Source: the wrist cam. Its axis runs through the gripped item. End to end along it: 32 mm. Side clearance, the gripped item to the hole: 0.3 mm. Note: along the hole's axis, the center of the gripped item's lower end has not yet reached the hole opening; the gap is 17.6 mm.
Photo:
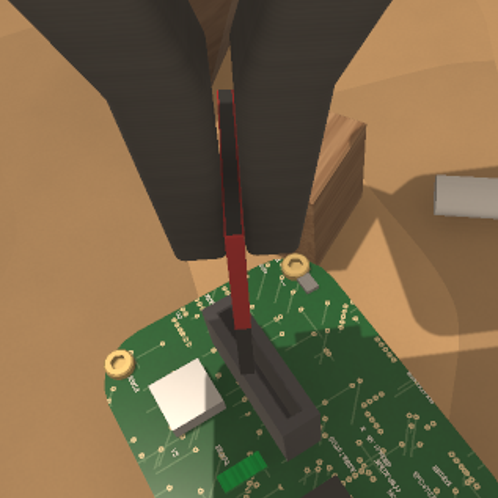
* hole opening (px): (257, 359)
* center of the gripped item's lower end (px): (242, 305)
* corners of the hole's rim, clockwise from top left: (218, 313), (230, 306), (300, 409), (287, 418)
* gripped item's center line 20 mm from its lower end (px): (235, 223)
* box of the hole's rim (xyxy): [218, 306, 300, 418]
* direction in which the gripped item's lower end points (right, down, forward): [0.00, 0.57, 0.82]
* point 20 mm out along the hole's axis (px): (244, 302)
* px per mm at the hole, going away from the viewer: 5.0
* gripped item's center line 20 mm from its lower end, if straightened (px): (224, 228)
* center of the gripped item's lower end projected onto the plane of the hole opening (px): (254, 355)
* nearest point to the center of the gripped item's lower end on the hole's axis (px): (246, 309)
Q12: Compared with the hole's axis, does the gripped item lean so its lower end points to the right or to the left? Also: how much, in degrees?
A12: 4.3° left
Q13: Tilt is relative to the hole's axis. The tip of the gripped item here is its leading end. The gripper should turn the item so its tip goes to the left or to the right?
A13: So the tip goes to the right.
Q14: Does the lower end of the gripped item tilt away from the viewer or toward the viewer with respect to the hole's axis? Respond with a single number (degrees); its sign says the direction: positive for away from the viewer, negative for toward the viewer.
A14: -1.4
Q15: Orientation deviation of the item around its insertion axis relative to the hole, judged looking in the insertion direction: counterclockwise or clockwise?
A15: clockwise
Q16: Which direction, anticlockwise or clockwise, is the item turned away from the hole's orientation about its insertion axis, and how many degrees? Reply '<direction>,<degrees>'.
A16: clockwise,26.4
